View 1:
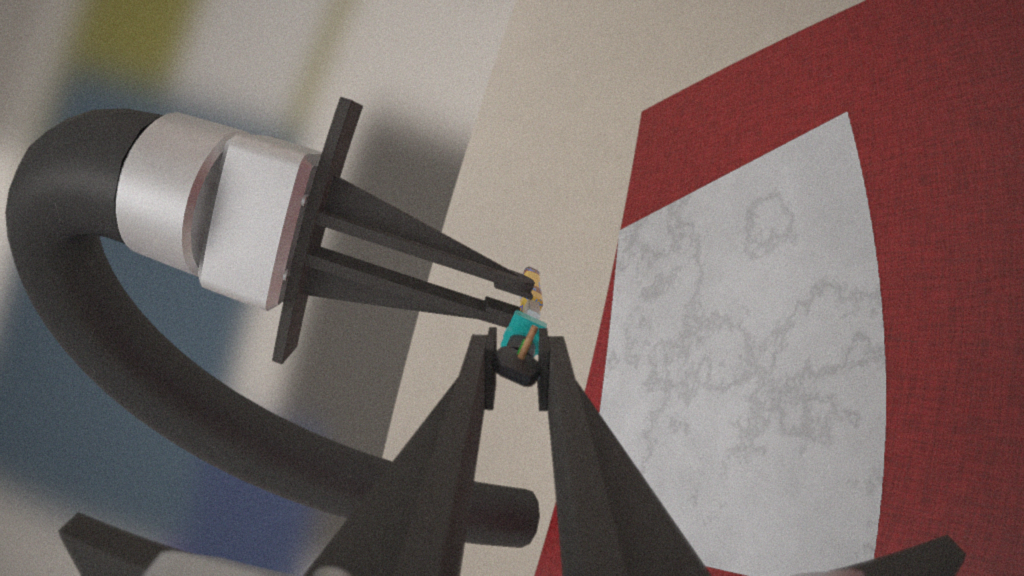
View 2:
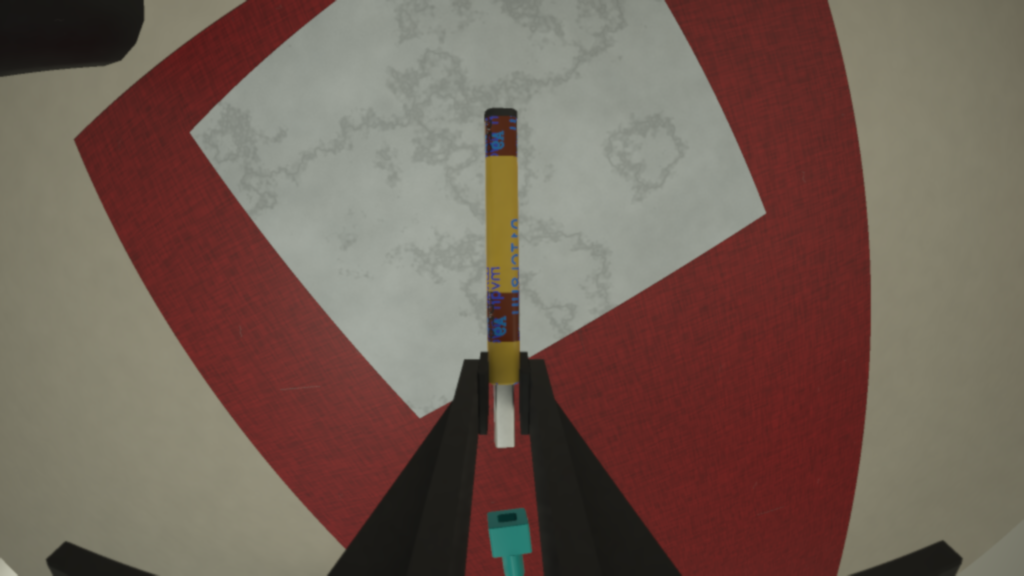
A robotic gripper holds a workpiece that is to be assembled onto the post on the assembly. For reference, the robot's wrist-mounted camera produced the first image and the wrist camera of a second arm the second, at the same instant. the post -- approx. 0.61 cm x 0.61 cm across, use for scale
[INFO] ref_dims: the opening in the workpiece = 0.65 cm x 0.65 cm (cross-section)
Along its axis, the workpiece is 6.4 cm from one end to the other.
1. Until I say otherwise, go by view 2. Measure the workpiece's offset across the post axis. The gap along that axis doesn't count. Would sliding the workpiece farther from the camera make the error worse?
No

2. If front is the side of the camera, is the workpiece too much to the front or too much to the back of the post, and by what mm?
Too much to the front, 3.2 mm.

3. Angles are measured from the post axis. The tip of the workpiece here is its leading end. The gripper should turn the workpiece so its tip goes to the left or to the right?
So the tip goes to the right.

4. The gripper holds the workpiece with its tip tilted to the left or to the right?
The tip is tilted to the left.

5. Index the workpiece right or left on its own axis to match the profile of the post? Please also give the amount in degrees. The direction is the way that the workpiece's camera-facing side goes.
Right, 2°

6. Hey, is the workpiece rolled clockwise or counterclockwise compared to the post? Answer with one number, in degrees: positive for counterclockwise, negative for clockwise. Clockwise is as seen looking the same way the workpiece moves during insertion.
2

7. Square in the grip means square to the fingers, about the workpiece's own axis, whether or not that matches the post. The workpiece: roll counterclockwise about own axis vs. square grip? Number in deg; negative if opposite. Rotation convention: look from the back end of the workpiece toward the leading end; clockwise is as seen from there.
-23

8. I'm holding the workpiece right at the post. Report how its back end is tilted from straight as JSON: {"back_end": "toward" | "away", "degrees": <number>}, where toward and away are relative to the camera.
{"back_end": "toward", "degrees": 4}
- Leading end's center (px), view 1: (524, 332)
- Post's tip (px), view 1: (531, 318)
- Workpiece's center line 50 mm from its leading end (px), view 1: (517, 363)
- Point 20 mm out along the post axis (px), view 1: (532, 331)
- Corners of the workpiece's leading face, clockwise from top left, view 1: (516, 309), (547, 323), (533, 354), (502, 340)
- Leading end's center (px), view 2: (507, 517)
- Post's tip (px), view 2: (504, 443)
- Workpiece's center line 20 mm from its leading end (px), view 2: (513, 567)
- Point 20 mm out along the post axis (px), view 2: (505, 498)
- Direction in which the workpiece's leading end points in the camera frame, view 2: [-0.11, -0.99, 0.01]
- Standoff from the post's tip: 25.7 mm
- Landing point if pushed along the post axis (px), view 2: (506, 447)
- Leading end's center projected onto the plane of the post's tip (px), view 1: (525, 314)

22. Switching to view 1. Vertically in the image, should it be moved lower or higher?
Lower

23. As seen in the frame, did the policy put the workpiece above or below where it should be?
Above
